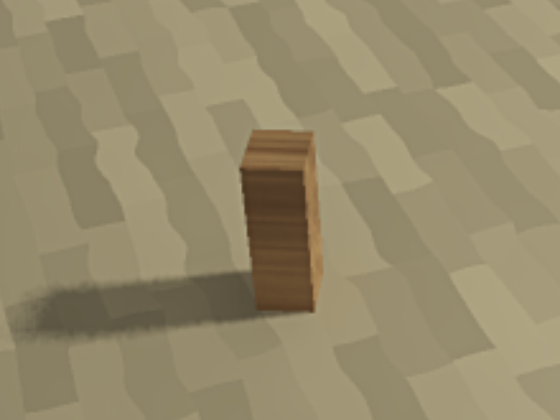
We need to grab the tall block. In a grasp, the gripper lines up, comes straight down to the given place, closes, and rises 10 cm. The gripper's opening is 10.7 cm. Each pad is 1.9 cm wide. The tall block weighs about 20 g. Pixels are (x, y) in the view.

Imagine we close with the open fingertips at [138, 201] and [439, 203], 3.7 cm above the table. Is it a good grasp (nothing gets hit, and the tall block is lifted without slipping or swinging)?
Yes
